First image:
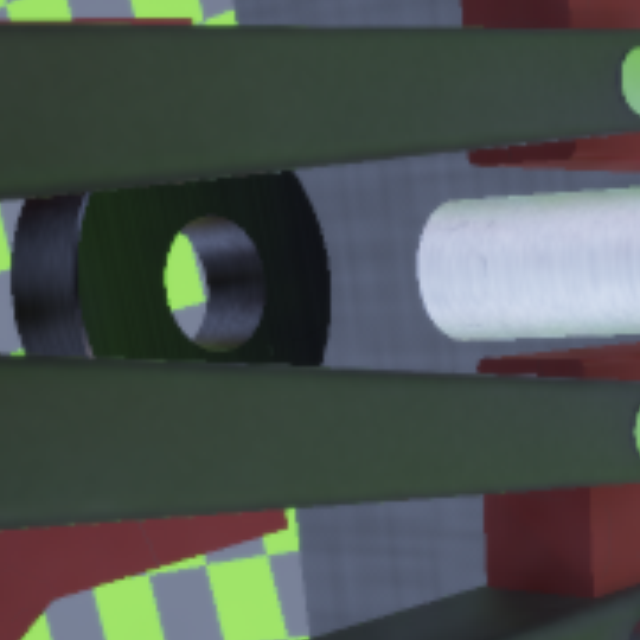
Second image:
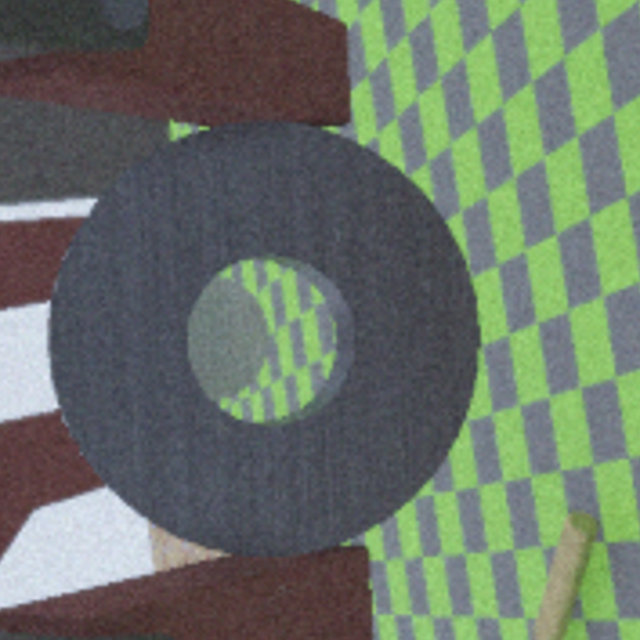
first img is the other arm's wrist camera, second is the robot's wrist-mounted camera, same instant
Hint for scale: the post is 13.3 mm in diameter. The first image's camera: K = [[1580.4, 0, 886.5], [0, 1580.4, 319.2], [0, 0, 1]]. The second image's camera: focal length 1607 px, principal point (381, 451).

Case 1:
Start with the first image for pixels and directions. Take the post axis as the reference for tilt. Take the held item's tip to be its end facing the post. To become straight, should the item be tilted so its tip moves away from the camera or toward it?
It should be tilted so its tip moves toward the camera.
